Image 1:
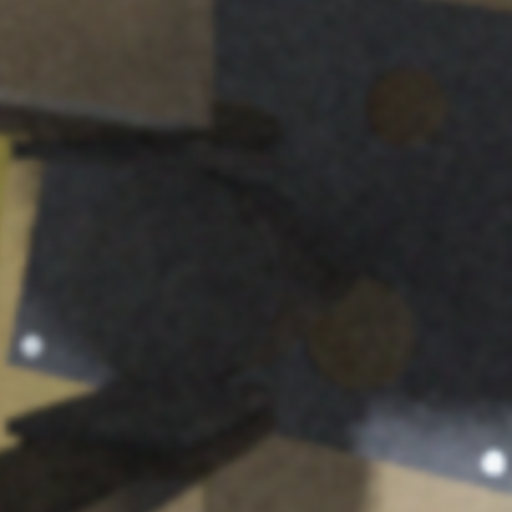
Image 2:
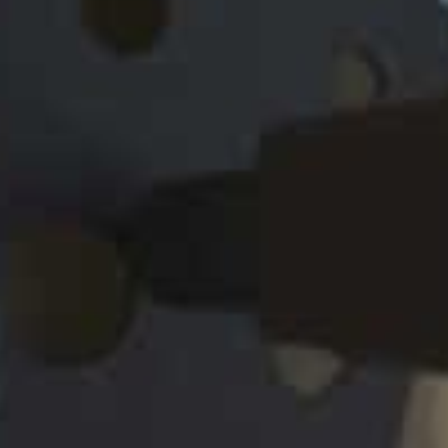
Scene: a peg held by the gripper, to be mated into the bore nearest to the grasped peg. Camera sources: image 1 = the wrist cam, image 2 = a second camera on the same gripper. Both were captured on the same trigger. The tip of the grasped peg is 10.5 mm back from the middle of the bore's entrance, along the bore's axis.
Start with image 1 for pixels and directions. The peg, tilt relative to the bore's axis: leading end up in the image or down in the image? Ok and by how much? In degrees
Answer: 1° down
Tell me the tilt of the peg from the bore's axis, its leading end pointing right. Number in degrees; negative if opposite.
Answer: 0
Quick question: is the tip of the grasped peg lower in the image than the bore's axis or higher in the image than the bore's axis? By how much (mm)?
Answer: 14 mm higher
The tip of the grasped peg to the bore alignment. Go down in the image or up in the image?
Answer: Down
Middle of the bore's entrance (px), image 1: (358, 334)
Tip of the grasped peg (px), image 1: (306, 266)
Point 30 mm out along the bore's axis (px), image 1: (322, 351)
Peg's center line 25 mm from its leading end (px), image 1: (268, 269)
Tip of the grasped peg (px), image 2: (183, 243)
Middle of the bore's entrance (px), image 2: (70, 294)
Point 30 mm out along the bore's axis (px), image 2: (158, 301)
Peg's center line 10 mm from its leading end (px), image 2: (217, 242)
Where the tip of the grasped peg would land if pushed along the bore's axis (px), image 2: (152, 244)
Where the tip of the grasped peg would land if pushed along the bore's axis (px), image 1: (319, 263)
